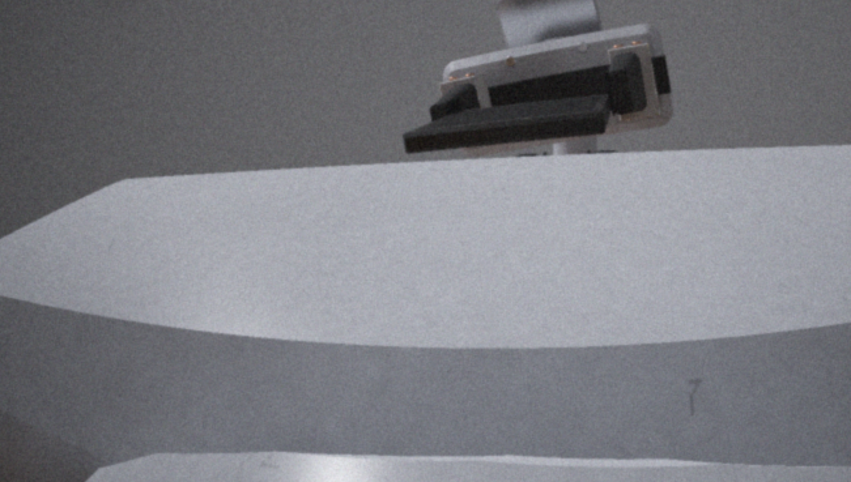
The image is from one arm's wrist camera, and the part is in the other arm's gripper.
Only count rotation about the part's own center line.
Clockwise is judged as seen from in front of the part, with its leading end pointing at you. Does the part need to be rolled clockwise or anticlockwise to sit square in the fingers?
anticlockwise
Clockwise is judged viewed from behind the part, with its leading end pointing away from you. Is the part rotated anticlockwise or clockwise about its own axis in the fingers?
anticlockwise
